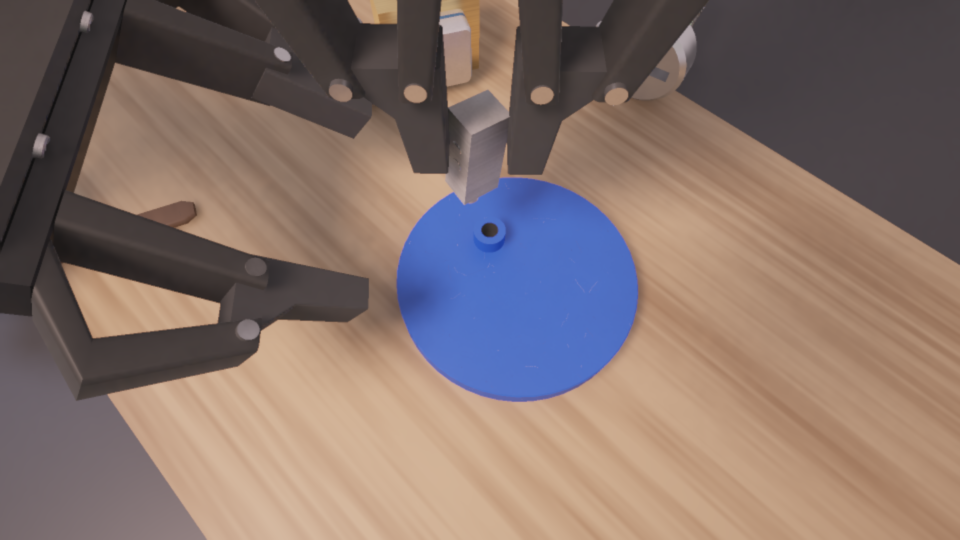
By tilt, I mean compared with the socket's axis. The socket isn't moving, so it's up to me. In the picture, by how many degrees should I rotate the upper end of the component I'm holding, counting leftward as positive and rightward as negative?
4°

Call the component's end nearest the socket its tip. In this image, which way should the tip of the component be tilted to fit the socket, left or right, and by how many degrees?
Right, 4 degrees

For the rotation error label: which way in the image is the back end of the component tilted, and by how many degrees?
Right, 4°

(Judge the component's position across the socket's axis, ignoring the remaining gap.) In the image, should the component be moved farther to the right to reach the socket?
Yes

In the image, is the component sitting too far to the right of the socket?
No
